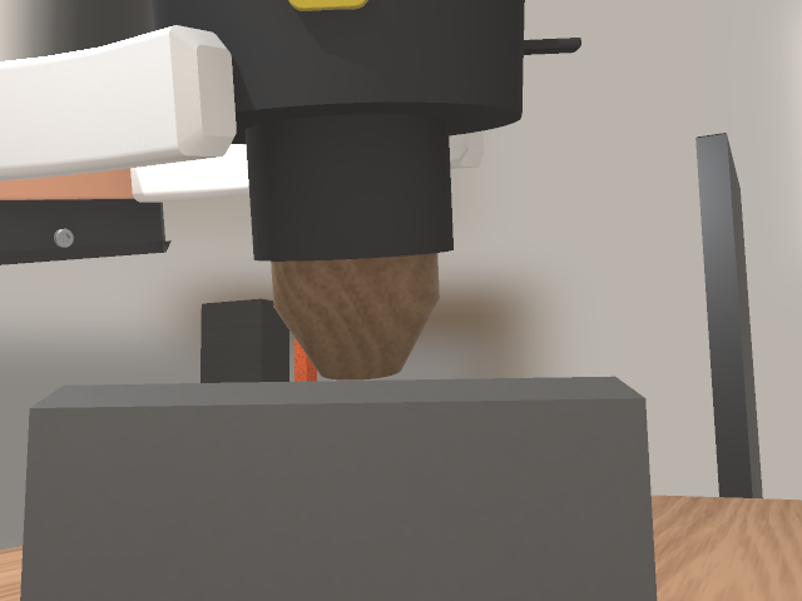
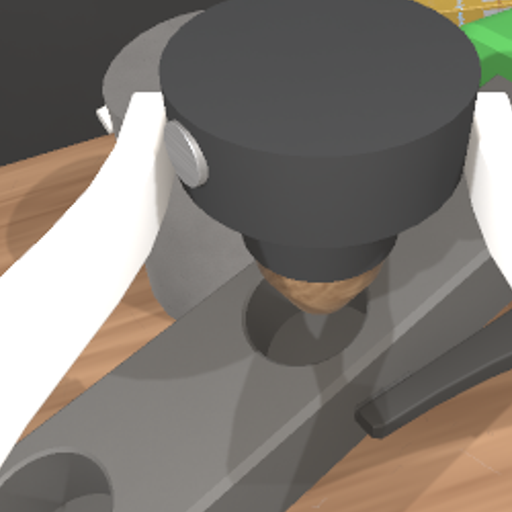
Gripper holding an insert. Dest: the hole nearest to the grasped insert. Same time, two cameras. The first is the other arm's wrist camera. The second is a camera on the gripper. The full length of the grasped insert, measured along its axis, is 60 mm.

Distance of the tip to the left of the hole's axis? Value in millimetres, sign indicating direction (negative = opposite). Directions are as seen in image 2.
-4
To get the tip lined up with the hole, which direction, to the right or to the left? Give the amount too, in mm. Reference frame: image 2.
left, 4 mm
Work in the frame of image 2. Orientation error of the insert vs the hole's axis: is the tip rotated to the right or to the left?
left
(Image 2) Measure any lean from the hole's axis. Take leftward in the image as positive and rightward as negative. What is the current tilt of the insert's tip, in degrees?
13°
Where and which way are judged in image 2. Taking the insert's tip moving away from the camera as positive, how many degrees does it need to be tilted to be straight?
3°
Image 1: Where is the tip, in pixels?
(361,371)
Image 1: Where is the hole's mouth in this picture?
(376,398)
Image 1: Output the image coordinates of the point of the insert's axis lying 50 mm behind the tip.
(344,64)
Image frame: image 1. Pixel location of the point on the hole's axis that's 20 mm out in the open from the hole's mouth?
(375,282)
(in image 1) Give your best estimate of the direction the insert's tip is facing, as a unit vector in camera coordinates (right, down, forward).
[0.05, 0.99, 0.10]
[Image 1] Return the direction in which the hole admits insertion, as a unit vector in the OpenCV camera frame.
[0.02, 0.99, -0.14]
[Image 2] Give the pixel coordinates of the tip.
(319,290)
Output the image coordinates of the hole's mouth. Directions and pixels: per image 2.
(305,305)
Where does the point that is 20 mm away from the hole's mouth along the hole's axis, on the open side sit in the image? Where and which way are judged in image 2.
(284,249)
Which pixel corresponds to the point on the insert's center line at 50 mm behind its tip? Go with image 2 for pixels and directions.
(319,102)
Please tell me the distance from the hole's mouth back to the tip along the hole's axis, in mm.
4 mm
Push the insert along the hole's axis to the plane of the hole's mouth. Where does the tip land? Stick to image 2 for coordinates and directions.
(324,302)
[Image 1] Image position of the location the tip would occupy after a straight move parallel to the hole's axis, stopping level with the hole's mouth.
(361,398)
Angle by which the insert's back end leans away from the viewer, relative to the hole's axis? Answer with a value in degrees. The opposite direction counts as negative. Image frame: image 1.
-14
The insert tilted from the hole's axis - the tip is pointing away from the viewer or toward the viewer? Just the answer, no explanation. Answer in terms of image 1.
away
